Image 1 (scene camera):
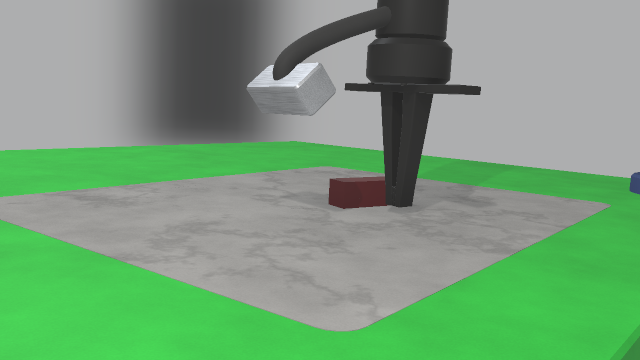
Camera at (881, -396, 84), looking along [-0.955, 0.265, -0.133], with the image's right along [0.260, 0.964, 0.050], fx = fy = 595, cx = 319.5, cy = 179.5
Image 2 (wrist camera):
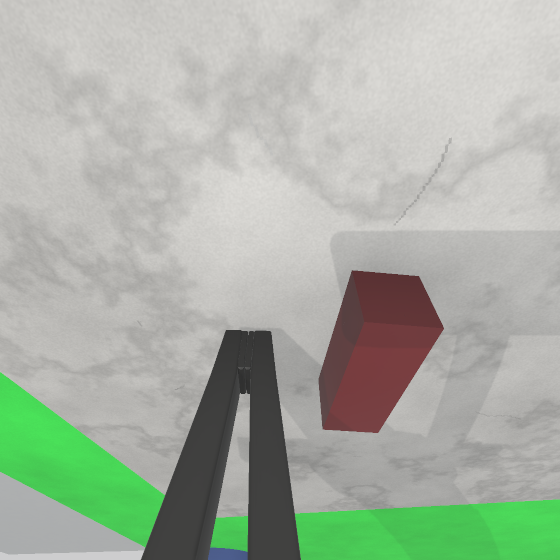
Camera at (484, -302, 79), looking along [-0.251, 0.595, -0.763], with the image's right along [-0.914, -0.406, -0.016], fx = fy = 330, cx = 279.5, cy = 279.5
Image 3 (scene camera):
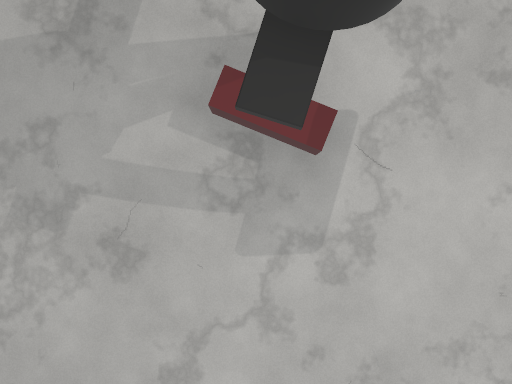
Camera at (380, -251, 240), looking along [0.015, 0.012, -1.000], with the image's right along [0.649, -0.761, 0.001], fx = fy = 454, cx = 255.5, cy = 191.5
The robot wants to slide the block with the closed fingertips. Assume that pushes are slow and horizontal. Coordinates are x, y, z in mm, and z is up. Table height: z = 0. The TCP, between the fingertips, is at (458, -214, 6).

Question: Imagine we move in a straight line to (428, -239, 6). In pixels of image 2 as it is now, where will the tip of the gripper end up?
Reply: (362, 324)

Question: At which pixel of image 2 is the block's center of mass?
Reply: (366, 359)

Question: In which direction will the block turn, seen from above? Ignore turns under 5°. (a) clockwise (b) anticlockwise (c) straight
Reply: a

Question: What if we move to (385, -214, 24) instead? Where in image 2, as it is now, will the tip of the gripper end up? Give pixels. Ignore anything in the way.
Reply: (433, 437)

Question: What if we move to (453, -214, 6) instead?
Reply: (261, 347)

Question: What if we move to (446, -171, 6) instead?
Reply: (240, 408)
